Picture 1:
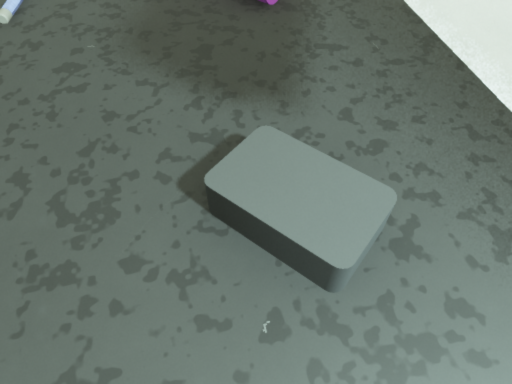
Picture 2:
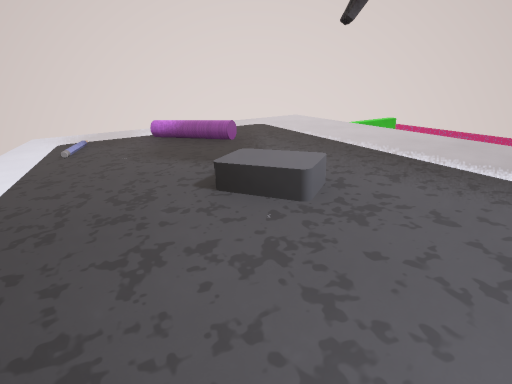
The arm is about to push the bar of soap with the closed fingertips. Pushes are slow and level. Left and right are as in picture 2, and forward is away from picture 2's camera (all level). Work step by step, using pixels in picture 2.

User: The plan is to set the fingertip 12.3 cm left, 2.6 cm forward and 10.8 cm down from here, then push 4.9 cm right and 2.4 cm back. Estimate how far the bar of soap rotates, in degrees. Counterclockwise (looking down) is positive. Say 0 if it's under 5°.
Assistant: Center of mass: [270, 171]
Path: [194, 171] to [247, 176]
The line of the push goes through the center of mass.
That leaves almost no lever to turn it.
Answer: 0
